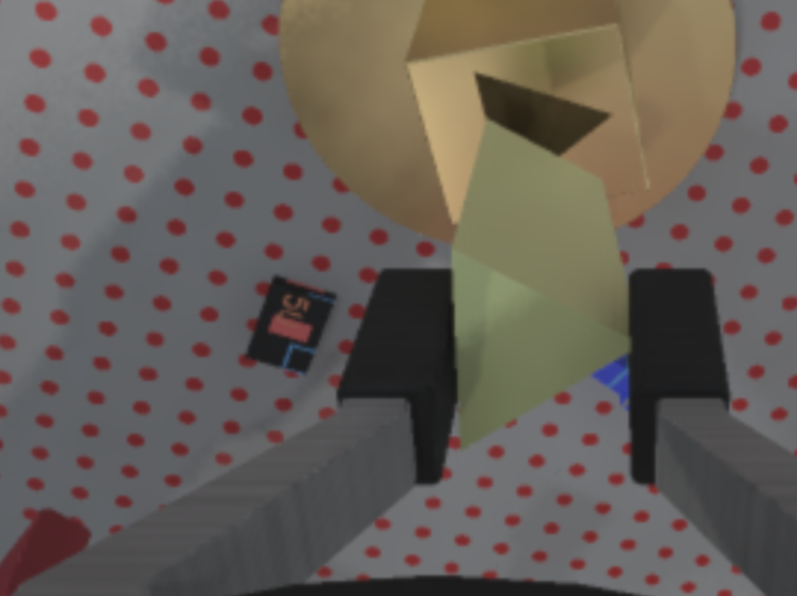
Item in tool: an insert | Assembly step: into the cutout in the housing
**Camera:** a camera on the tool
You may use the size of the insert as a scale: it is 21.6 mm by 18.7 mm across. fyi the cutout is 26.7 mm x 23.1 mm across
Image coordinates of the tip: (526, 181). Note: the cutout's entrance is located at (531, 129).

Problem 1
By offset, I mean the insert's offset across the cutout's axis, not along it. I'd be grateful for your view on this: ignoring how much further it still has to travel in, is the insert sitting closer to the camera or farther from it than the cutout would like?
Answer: closer

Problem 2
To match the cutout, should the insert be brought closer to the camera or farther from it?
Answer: Farther

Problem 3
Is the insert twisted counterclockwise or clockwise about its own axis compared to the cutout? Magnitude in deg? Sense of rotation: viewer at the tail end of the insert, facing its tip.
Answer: Clockwise, 10°

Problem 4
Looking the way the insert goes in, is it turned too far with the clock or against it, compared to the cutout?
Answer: With it

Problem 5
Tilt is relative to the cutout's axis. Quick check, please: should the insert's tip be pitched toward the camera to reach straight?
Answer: Yes
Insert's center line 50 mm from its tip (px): (521, 281)
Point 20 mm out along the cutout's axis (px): (528, 182)
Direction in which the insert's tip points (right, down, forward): [-0.07, -0.19, 0.98]
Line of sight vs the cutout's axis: 27°
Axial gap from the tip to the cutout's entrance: 2.14 cm
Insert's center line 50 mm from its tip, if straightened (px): (516, 379)
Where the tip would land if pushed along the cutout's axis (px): (529, 124)
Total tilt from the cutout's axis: 16°
